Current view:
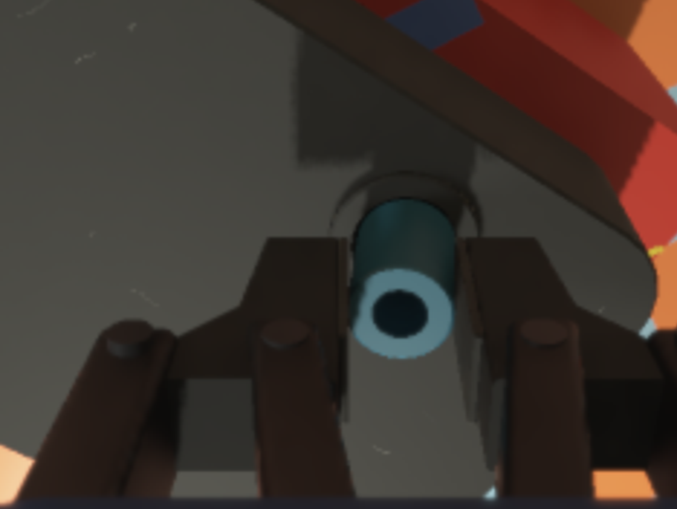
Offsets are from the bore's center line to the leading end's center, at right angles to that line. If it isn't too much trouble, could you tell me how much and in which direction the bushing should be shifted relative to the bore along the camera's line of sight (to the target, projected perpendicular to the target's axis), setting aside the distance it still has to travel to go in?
1 mm away from the camera
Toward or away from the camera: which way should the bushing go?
Away from the camera
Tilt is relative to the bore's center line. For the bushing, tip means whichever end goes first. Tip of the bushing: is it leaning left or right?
Right.
